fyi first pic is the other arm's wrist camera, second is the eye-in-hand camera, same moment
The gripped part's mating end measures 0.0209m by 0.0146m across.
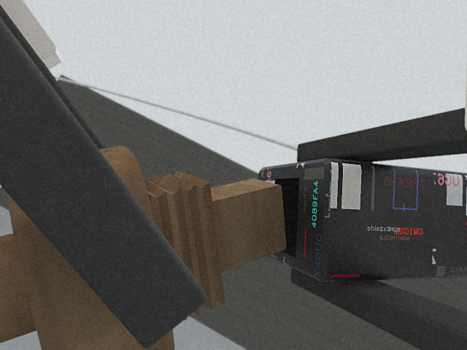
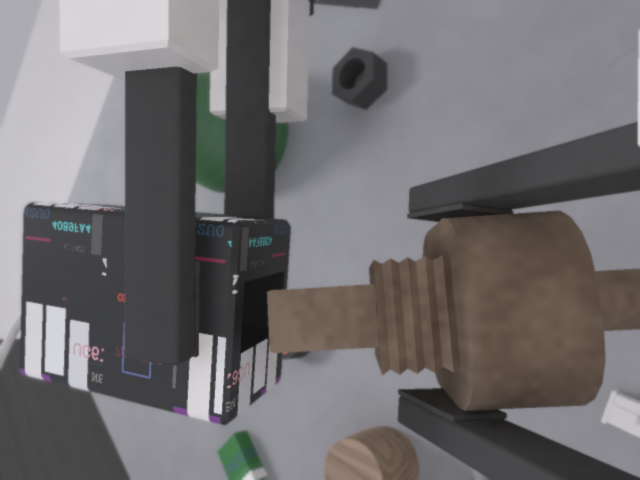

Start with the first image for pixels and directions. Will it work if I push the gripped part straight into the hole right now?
No. Tilt the gripped part's rear end 16° up in the image and 8° farther from the camera, pivoting on its tip. Twist it 10° counterclockwise, as seen from its rear end. Shift the gripped part 2.0 mm closer to the camera. Then push it straight in.
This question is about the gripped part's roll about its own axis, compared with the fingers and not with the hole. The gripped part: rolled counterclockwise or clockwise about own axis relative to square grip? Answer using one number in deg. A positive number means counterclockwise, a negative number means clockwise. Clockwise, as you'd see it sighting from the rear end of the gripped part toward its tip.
-2
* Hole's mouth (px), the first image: (284, 215)
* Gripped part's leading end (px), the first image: (271, 211)
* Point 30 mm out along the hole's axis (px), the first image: (193, 211)
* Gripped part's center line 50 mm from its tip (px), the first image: (112, 257)
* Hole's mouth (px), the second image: (264, 308)
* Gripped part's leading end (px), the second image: (275, 319)
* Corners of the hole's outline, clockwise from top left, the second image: (244, 282), (284, 270), (280, 331), (240, 354)
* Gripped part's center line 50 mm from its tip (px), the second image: (472, 308)
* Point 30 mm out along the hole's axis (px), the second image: (376, 326)
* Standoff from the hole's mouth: 3.7 mm
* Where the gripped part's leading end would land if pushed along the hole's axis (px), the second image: (262, 317)
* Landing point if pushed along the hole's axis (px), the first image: (281, 212)
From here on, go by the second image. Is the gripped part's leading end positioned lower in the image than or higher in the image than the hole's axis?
Lower
